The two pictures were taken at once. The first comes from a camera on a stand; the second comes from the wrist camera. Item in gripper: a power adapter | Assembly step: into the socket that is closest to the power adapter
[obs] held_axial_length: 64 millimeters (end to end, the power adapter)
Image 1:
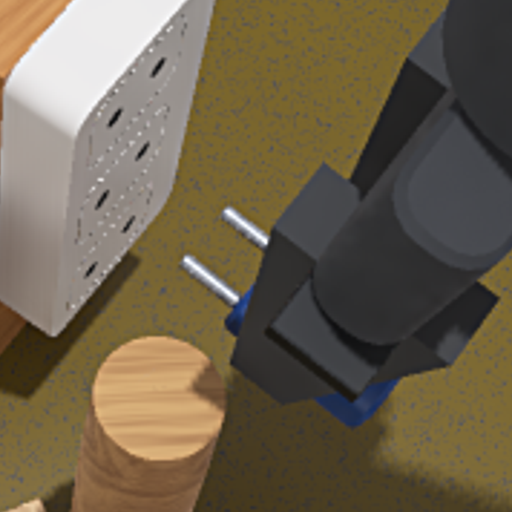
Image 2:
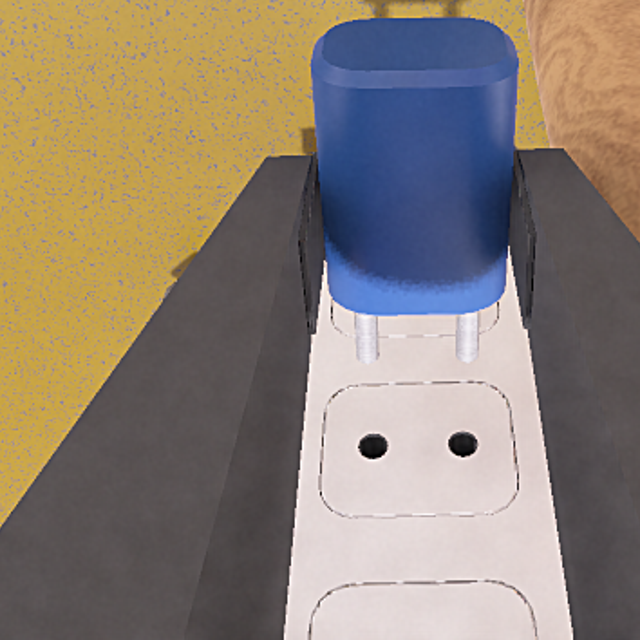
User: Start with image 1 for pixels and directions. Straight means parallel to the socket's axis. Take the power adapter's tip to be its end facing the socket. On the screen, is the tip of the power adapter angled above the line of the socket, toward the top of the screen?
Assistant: Yes
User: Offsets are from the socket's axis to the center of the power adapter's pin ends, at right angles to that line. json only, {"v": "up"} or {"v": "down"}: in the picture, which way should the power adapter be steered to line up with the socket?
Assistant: {"v": "up"}
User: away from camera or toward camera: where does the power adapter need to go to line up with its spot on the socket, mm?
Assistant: toward camera, 0.9 mm
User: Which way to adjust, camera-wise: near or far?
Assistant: Near.
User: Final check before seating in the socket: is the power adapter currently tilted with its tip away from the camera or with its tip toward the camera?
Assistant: It is tilted with its tip 7° toward the camera.
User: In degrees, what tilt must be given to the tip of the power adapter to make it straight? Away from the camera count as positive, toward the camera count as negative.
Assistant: +7°
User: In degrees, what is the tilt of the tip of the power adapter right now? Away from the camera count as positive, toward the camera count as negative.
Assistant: -7°
